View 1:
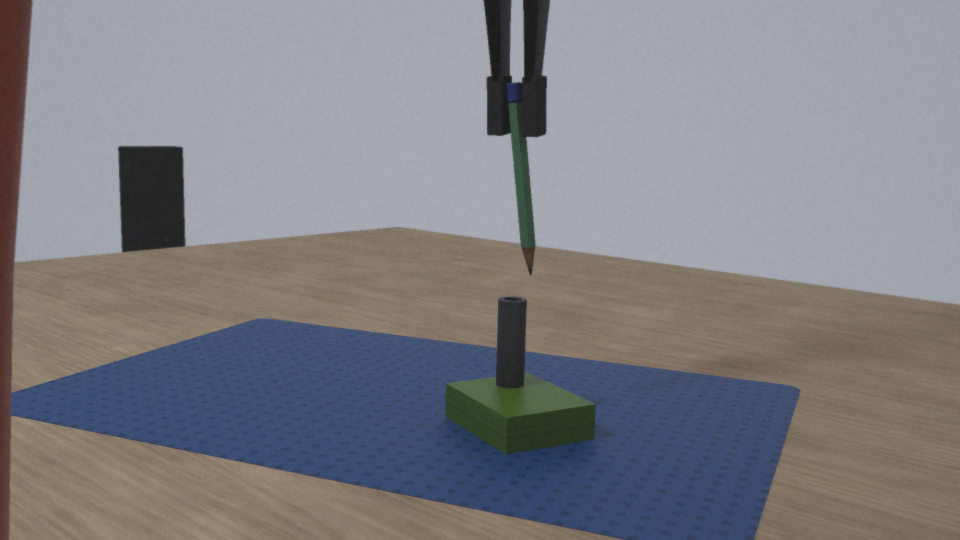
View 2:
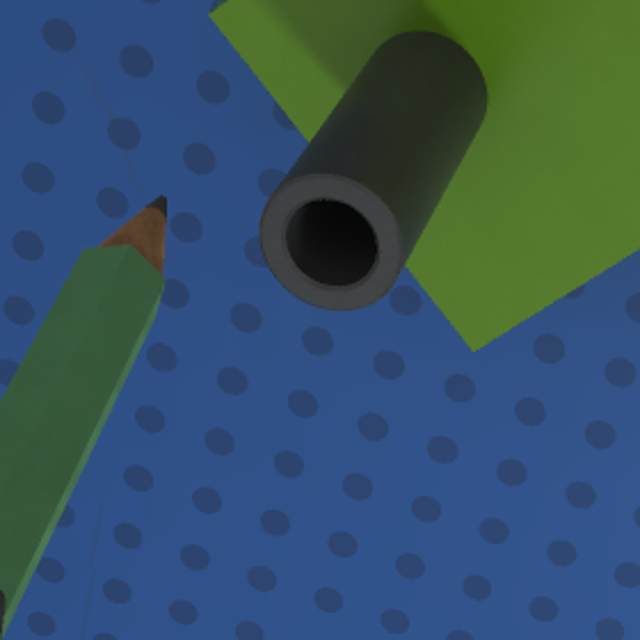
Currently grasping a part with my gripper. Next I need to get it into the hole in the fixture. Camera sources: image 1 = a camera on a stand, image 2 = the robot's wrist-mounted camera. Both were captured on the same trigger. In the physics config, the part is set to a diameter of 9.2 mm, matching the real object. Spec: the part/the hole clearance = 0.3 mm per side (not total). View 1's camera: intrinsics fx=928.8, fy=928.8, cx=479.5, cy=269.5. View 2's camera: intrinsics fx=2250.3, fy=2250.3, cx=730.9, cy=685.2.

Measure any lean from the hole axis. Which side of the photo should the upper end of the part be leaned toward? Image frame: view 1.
The right.
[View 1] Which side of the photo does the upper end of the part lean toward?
The left.
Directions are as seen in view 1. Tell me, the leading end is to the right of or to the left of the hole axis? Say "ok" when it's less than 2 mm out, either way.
right
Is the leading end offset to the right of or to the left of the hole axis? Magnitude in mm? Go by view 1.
9.5 mm right
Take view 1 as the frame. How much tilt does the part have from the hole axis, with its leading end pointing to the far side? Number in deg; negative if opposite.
2
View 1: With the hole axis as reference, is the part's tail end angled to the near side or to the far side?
near side
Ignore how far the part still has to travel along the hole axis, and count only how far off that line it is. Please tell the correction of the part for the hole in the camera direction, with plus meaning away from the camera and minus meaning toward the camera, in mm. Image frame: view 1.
-13.0 mm
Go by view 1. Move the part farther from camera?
No
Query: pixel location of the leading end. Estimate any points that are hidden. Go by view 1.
(530, 275)
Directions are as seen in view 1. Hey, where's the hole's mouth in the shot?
(512, 298)
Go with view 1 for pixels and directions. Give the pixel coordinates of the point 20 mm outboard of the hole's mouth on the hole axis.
(513, 262)
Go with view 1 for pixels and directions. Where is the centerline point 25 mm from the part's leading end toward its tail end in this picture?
(526, 230)
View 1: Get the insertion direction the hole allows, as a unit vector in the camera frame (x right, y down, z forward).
[-0.03, 0.99, 0.16]
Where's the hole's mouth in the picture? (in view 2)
(330, 244)
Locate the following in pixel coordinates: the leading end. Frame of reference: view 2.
(162, 199)
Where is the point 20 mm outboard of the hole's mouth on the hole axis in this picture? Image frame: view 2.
(280, 324)
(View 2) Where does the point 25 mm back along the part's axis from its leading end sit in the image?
(94, 332)
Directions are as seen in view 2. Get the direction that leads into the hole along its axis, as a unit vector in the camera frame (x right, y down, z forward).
[0.10, -0.55, 0.83]
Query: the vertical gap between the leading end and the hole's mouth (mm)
11.1
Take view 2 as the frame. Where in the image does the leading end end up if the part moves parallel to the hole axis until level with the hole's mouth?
(195, 159)
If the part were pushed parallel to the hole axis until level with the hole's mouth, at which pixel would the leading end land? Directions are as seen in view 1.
(530, 295)
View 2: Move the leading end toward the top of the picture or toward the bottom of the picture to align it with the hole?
down
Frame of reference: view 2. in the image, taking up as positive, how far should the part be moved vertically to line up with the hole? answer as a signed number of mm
-8.9 mm
